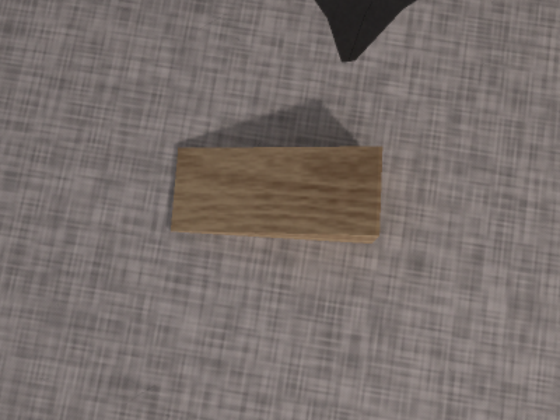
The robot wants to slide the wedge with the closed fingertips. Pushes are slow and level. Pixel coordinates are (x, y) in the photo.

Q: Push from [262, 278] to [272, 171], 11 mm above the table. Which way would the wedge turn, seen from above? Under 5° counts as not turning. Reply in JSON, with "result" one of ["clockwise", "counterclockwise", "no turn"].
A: {"result": "clockwise"}
